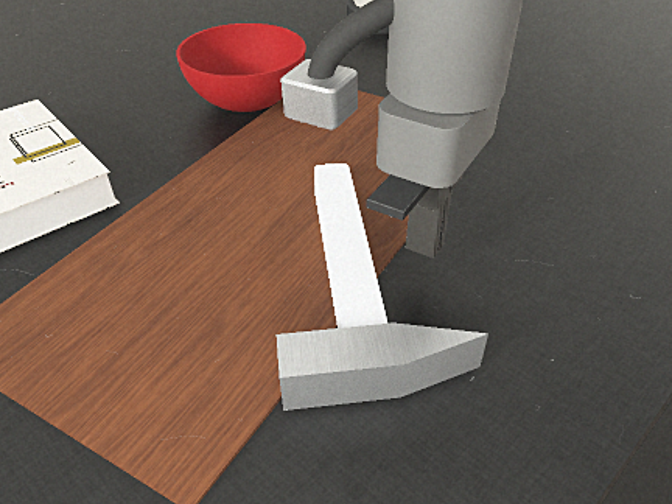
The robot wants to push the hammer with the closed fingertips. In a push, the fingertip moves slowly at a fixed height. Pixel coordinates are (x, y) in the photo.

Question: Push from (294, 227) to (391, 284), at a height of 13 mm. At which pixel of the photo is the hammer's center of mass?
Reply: (361, 351)

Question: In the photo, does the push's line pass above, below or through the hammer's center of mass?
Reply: Above it

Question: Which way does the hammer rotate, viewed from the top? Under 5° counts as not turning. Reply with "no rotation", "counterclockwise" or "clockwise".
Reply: clockwise
